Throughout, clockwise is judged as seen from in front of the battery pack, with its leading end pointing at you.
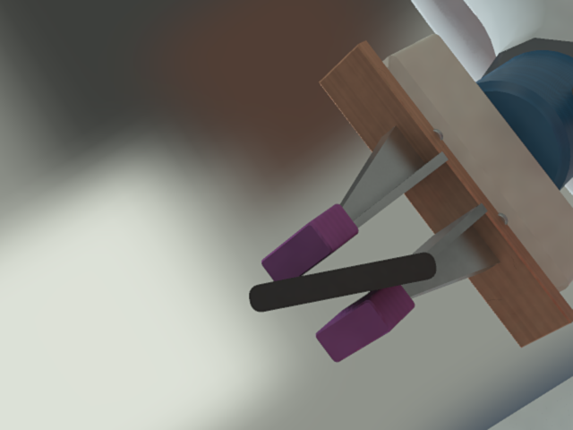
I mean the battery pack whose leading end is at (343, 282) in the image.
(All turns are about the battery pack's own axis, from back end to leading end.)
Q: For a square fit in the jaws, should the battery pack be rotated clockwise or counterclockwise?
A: Counterclockwise
